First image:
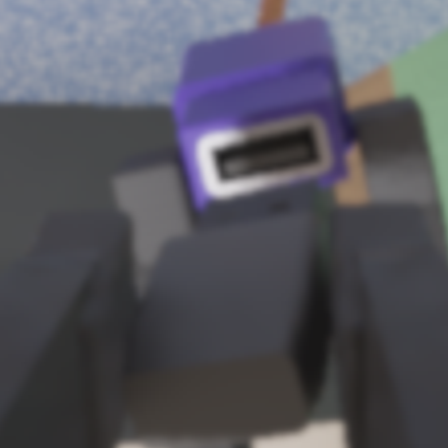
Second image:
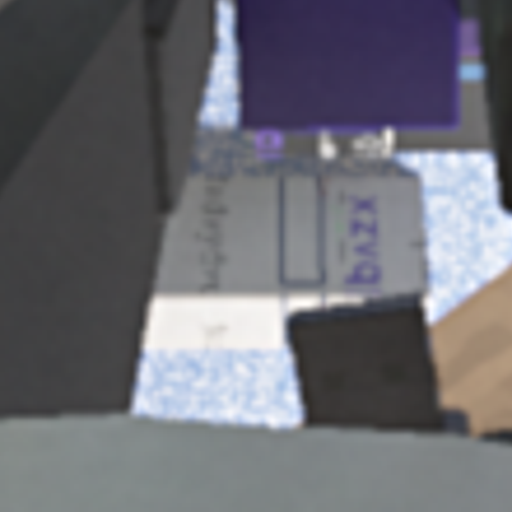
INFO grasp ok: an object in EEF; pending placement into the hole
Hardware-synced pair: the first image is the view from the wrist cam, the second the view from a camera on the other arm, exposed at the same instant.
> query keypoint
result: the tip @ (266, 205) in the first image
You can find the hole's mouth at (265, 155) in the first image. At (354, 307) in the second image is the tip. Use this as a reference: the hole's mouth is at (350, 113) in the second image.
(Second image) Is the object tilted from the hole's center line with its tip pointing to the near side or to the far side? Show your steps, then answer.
Tip at (354, 307)
10 mm back along its center line: (373, 413)
If it were straight, that would be at (356, 409)
The difference has a component of 5.9 px to the near side
At about 5.31 px/mm, that's 5.9 / 5.31 = 1.1 mm
Its back end leans asin(1.1 / 10) = 6° that way, so its tip points to the far side
Answer: Far side
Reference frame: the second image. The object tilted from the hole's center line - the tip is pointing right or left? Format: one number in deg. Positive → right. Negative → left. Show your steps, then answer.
Tip at (354, 307)
10 mm back along its center line: (373, 413)
If it were straight, that would be at (356, 409)
The difference has a component of 16.6 px right
At about 11.43 px/mm, that's 16.6 / 11.43 = 1.5 mm
Its back end leans asin(1.5 / 10) = 9° that way, so its tip points left
Answer: -9
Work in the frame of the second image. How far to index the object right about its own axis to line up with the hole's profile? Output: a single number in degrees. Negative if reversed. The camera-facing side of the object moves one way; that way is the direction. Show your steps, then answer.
Across its tip, its midline runs from (285, 316) to (423, 297)
Matched to the hole, that would run from (285, 317) to (423, 296)
So it's rolled about 1° left
Answer: 1
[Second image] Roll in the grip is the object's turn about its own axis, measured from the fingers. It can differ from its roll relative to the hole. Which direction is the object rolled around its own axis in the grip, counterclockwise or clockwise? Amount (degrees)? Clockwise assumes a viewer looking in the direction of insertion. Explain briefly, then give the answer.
Across its tip, its midline runs from (285, 316) to (423, 297)
Square in the fingers, that would run from (286, 321) to (422, 292)
So it's rolled about 13° counterclockwise
Answer: 13° counterclockwise
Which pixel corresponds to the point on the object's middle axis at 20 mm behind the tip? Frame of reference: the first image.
(240, 305)
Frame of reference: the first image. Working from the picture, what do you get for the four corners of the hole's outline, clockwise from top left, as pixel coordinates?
(207, 146), (313, 123), (322, 163), (217, 186)
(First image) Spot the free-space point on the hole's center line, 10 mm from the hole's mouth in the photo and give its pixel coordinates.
(265, 182)
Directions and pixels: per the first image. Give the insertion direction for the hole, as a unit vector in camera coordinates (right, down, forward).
[0.03, -0.35, 0.94]
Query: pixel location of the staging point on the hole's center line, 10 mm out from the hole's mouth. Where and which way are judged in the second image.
(352, 226)
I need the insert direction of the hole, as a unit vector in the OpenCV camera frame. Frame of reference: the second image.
[-0.03, -0.98, -0.21]
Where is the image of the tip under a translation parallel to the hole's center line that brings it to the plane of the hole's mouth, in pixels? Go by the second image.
(350, 113)
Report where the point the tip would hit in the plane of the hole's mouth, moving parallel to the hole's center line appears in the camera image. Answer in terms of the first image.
(265, 155)
